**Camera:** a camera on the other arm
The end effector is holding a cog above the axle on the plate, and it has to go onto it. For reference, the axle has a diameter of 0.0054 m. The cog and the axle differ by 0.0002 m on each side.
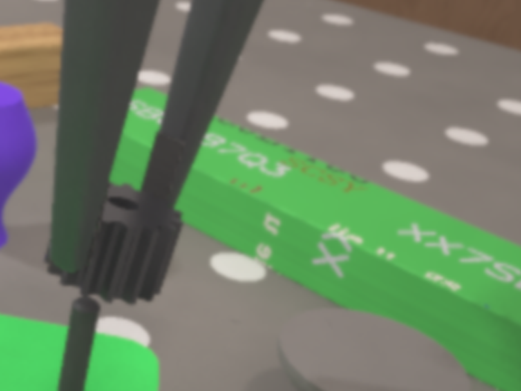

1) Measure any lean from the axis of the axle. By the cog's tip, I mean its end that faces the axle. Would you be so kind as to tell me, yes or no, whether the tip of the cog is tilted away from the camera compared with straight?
No
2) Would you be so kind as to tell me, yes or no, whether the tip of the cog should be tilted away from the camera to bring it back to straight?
Yes
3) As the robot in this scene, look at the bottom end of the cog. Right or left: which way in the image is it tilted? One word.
left
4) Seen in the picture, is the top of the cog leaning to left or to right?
right
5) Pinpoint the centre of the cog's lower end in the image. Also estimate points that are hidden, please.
[101, 274]
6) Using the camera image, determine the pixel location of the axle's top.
[87, 301]
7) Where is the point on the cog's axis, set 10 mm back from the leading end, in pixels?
[116, 225]
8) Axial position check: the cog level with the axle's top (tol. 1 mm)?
no
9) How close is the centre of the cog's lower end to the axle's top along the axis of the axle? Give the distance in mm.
6.1 mm
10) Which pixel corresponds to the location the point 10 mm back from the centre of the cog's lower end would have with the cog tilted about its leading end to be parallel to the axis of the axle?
[111, 226]
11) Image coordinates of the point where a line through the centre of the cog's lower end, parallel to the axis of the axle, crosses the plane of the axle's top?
[96, 302]
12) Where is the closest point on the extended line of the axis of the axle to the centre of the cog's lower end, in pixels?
[92, 273]
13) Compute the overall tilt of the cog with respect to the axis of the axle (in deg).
7.7°
